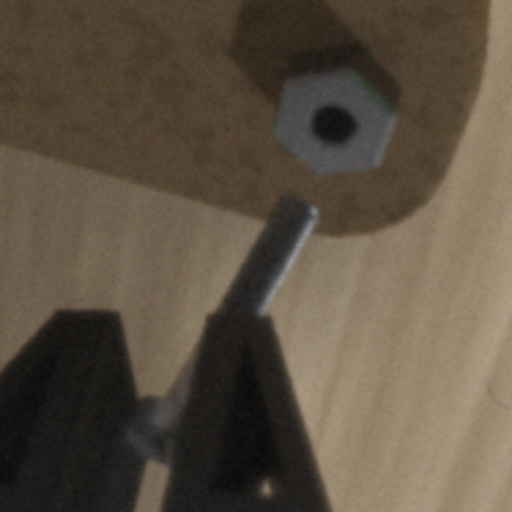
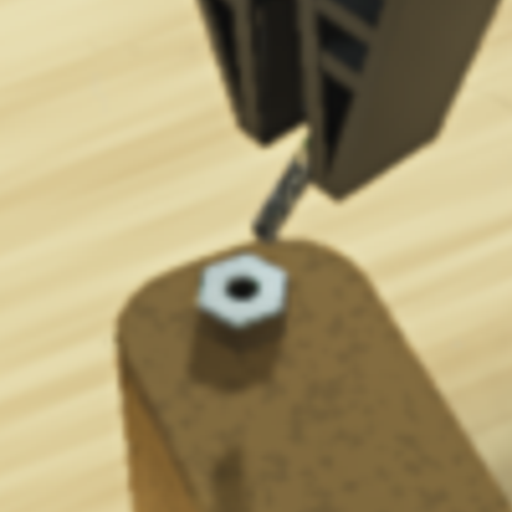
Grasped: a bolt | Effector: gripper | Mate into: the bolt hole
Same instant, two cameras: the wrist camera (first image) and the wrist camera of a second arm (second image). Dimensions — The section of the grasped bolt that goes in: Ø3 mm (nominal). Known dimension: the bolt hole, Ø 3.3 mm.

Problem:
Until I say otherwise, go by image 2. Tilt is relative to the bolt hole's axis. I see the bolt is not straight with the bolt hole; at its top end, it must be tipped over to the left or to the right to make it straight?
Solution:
It must be tipped to the left.

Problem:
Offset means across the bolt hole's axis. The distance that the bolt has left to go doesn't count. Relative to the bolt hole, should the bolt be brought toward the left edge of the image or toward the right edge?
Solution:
It should be brought toward the left edge.

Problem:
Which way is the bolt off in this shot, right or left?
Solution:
It's off to the right.

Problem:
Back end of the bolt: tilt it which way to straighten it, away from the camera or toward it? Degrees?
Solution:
Away from the camera, 6.0°

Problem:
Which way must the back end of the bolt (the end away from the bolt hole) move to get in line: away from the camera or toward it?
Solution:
Away from the camera
